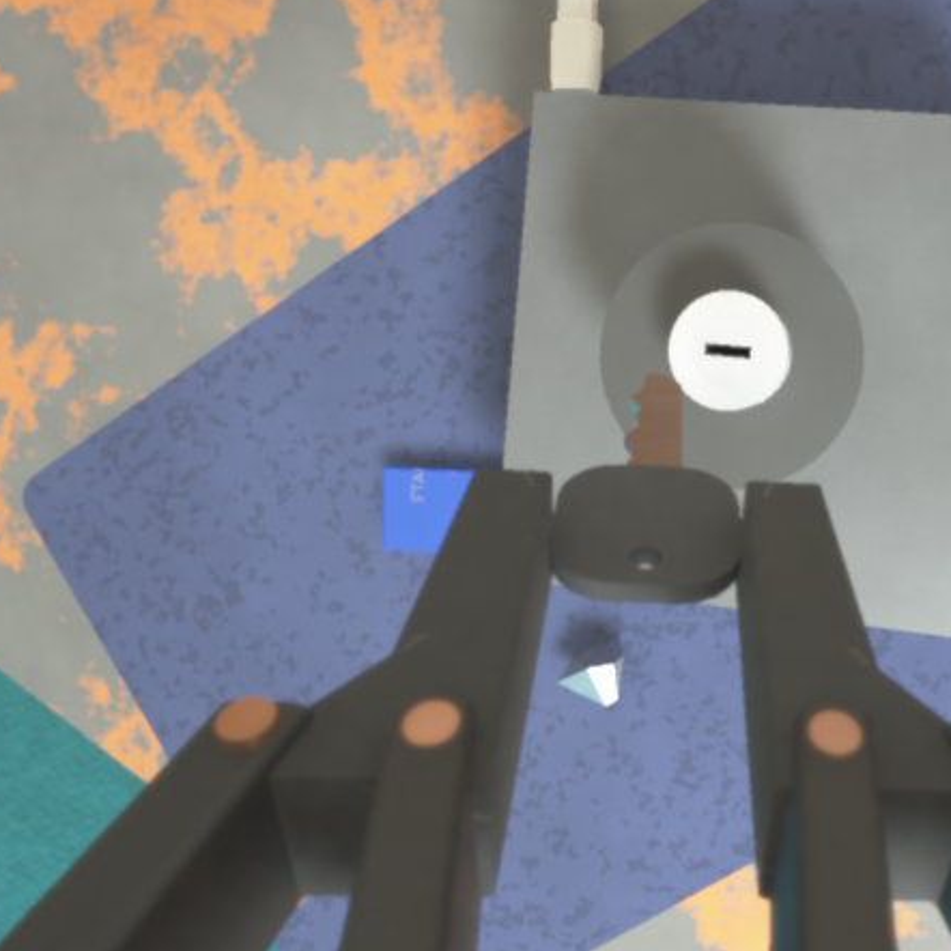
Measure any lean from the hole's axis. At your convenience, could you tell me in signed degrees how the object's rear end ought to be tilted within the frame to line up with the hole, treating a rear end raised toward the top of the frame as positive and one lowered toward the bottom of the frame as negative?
+29°

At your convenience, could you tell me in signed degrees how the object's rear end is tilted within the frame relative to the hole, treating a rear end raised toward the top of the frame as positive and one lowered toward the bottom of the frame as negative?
-29°

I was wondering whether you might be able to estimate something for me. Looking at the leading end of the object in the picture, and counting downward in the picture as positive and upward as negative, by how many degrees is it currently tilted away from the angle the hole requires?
-29°

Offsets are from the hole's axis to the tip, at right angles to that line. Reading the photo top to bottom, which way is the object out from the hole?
Toward the bottom

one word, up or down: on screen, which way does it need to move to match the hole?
up

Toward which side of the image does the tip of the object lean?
Left

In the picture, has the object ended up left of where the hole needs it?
Yes

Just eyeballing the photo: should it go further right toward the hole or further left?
It should go further right.
